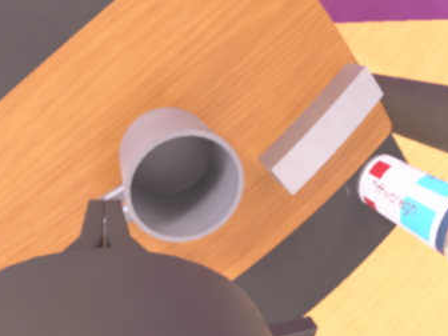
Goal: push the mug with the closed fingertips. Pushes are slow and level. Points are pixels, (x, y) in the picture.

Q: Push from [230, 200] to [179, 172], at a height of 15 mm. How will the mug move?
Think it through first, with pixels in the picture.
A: In the picture, it goes mostly left.
The center of mass is at [167, 170]. Projected to the push's height, it's at [163, 163].
The push's line passes through the center of mass.
Pushing left, through the center of mass, slides it with almost no turn.
Answer: It slides along with almost no turn.
